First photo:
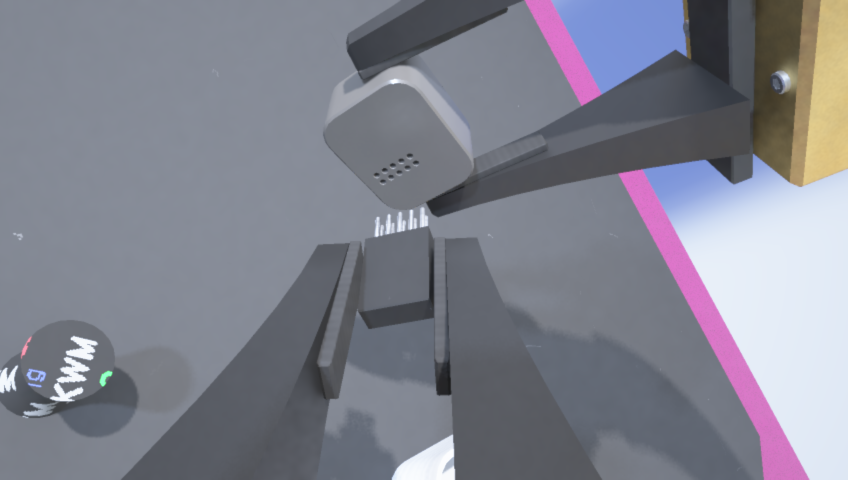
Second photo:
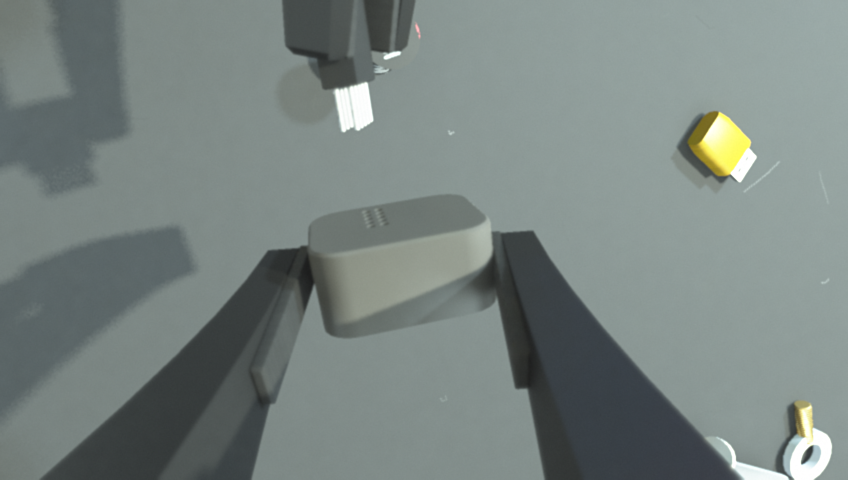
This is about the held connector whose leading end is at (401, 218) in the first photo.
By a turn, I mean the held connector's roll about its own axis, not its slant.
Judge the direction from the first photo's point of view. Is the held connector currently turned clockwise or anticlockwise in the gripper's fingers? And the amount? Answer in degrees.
12 degrees anticlockwise

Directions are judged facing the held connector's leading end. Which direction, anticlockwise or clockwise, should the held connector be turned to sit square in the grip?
anticlockwise

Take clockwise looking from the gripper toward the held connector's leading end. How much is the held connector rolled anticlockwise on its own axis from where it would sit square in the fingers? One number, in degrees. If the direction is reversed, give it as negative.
12

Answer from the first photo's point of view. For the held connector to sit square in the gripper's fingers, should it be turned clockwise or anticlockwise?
clockwise
